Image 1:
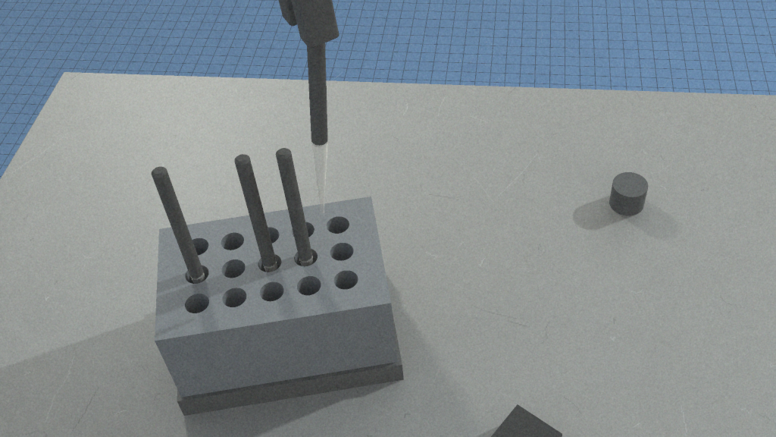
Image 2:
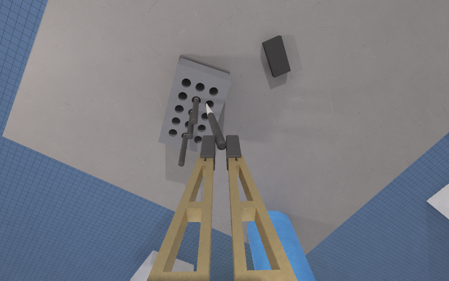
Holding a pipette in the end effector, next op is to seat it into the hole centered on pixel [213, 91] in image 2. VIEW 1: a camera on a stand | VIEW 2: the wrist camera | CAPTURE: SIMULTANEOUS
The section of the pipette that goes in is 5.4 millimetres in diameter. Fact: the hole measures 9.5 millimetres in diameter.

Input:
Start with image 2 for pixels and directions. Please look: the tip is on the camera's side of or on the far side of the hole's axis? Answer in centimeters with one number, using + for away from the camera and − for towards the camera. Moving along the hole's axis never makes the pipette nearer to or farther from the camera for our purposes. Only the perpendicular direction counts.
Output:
0.2

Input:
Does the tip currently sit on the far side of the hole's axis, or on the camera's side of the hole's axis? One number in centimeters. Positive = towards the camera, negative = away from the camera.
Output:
-0.2

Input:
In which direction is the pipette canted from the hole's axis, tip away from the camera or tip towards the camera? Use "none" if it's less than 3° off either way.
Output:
Away

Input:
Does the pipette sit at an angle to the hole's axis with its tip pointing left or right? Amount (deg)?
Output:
Left, 5°

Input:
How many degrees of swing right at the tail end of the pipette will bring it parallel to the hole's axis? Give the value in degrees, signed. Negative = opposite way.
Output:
-5

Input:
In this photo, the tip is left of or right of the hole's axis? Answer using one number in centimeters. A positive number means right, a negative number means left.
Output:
-0.8

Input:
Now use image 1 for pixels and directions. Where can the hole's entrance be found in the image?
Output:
(345, 279)

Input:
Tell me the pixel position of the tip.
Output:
(322, 212)

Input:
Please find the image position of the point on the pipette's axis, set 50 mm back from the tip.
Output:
(318, 113)

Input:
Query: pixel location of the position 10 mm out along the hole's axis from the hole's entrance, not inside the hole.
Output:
(343, 263)

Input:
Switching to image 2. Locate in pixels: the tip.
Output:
(206, 103)

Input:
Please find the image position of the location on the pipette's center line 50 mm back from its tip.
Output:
(212, 120)

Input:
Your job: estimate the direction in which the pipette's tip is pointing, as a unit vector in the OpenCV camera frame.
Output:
[-0.16, -0.39, 0.91]

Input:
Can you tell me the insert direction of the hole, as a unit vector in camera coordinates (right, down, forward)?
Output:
[-0.08, -0.45, 0.89]

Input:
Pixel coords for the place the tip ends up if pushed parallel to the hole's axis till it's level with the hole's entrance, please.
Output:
(206, 94)

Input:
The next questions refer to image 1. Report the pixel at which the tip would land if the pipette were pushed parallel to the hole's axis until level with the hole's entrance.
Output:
(332, 268)
